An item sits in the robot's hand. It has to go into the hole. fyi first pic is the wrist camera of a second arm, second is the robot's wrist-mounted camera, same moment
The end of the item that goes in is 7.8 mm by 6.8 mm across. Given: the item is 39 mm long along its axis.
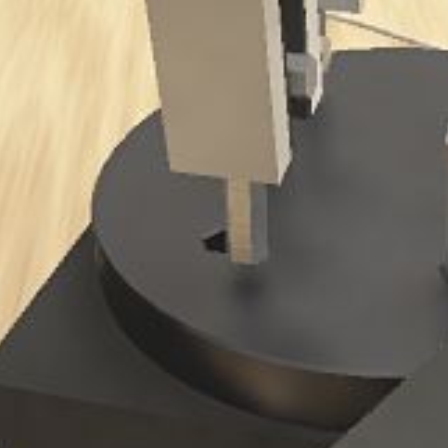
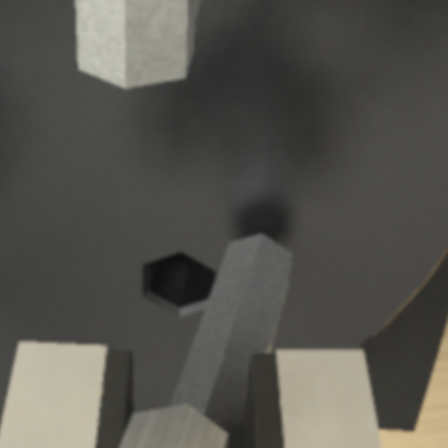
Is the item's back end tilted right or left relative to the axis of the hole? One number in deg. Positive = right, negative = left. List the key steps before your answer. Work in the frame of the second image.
Tip at [260, 259]
20 mm back along its center line: [216, 398]
If it were straight, that would be at [245, 401]
The difference has a component of 28.4 px left
At about 11.23 px/mm, that's 28.4 / 11.23 = 2.5 mm
Its back end leans asin(2.5 / 20) = 7° that way, so its tip points right
So: -7

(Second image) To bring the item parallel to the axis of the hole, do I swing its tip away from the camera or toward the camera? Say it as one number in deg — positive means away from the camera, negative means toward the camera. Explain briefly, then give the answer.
Tip at [260, 259]
20 mm back along its center line: [216, 398]
If it were straight, that would be at [245, 401]
The difference has a component of 2.8 px away from the camera
At about 7.28 px/mm, that's 2.8 / 7.28 = 0.4 mm
Its back end leans asin(0.4 / 20) = 1° that way, so its tip points toward the camera
So: +1

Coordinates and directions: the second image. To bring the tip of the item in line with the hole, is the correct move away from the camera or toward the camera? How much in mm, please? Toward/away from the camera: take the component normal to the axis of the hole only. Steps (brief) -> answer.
The second image: tip at [260, 259], hole at [180, 285]
The first image: tip at [247, 257], hole at [225, 239]
Let g be the gap along the axis, d the offset away from the second image's camera, and s the offset to the right in the second image
s ≈ 8.3 mm
In the second image it looks -4.3 mm out along the axis: 0.67 g + 0.74 d - 0.04 s = -4.3
In the first image it looks 3.7 mm across the axis (right is positive): -0.9 d - 0.44 s = 3.7
Solving: g = 3.1 mm, d = -8.2 mm
So: away, 8.2 mm

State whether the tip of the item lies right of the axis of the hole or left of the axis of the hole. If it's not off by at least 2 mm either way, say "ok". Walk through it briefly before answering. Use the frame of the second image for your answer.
Tip at [260, 259], hole at [180, 285]
Gap along the axis ≈ 3.1 mm
Pushed straight in, it lands at [262, 241]
Its miss has a component of 74.4 px right
Scale that way ≈ 8.97 px/mm
Offset = 74.4 / 8.97 = 8.3 mm
So: right
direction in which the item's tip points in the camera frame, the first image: [0.00, 0.88, 0.47]
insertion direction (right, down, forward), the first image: [0.02, 0.82, 0.57]
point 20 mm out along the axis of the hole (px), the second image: [152, 417]
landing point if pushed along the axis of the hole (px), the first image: [248, 270]

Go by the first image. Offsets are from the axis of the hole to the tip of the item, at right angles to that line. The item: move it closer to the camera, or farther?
Farther

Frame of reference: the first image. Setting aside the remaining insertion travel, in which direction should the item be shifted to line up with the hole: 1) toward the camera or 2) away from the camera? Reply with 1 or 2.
2
